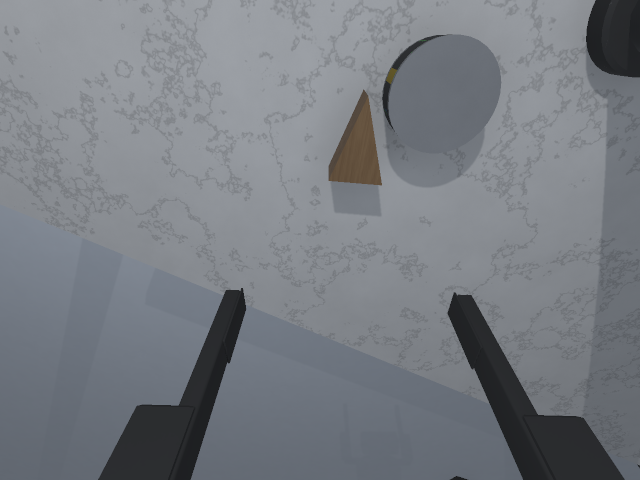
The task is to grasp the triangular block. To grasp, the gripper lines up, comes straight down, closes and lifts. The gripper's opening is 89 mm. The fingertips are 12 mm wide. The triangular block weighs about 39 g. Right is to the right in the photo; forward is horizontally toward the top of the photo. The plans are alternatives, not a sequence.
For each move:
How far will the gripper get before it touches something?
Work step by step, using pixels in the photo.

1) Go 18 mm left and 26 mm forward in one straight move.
Path of the gripper's tip: (347, 300) to (303, 249)
Height above the table: 202 mm to 202 mm
Nothing is in the way.
Answer: All the way

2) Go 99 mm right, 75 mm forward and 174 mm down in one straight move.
Path of the gripper's tip: (347, 300) to (470, 71)
Height above the table: 202 mm to 28 mm
After 205 mm, a finger hits the can at (405, 85).
Answer: About 205 mm

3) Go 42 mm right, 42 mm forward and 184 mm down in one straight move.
Path of the gripper's tip: (347, 300) to (388, 113)
Height above the table: 202 mm to 18 mm
After 177 mm, a finger hits the can at (444, 114).
Answer: About 177 mm
